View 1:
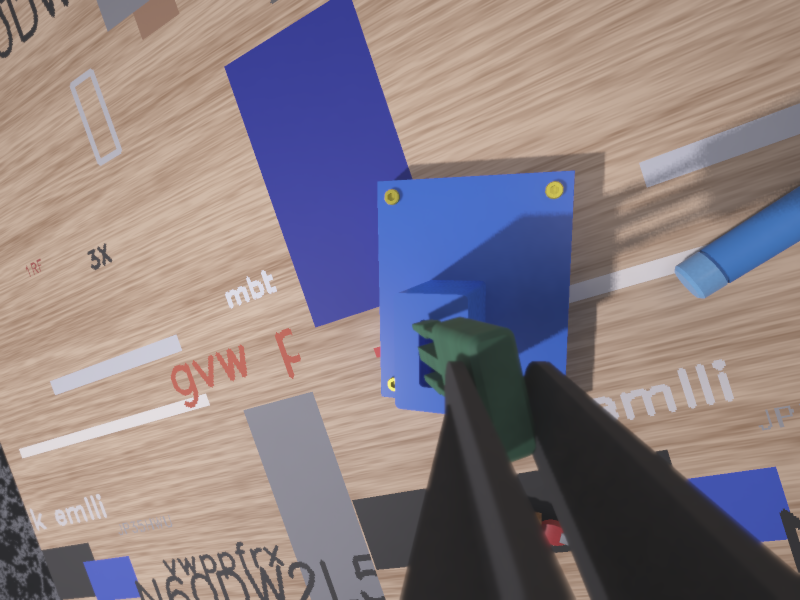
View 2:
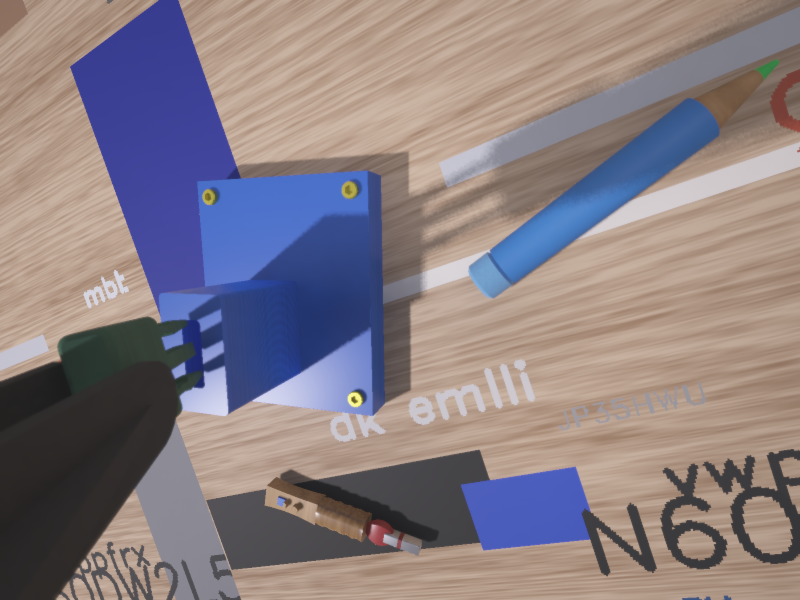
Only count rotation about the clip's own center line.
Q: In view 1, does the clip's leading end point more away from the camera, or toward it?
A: away
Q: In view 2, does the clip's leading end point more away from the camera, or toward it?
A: away
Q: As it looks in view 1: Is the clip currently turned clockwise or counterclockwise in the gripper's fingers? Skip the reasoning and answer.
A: counterclockwise
